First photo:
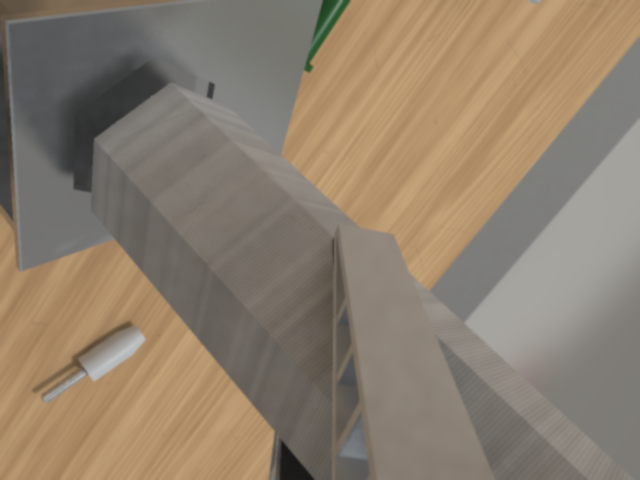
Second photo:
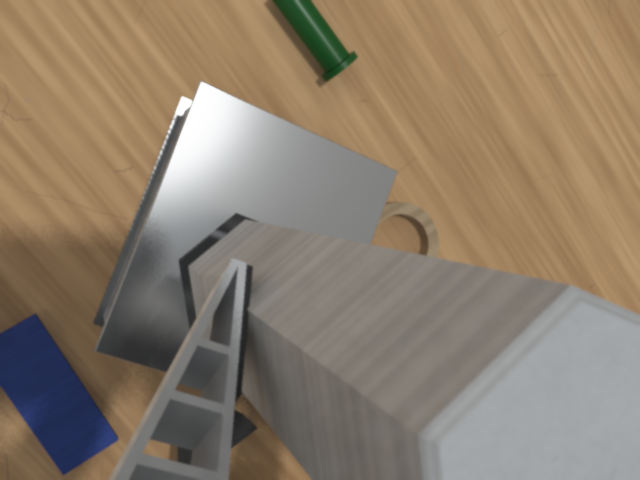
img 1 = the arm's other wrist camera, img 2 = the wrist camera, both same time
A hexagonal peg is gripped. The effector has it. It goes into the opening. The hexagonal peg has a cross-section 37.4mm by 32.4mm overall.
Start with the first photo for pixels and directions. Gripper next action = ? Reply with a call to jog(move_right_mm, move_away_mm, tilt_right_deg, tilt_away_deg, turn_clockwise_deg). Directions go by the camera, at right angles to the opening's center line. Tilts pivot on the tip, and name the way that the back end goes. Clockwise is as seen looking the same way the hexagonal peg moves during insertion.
jog(0.9, -0.6, 0, -1, 0)
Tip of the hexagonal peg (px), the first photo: (158, 153)
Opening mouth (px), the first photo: (146, 135)
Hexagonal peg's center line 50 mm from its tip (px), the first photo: (305, 307)
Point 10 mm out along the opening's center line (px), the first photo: (171, 161)
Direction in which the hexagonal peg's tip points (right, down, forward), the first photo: [-0.65, -0.63, 0.42]
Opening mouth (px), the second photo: (246, 284)
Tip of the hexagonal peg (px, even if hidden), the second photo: (254, 289)
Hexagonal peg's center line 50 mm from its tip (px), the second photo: (318, 326)
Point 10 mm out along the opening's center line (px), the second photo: (255, 289)
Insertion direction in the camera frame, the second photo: [-0.33, -0.08, 0.94]
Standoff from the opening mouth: 5 mm
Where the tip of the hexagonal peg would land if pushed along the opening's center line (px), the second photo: (249, 286)
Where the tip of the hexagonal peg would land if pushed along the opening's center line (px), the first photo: (144, 139)

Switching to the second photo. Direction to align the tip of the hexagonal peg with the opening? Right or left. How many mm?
Left, 1 mm

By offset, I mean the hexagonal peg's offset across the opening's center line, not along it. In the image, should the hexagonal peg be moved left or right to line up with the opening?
Left
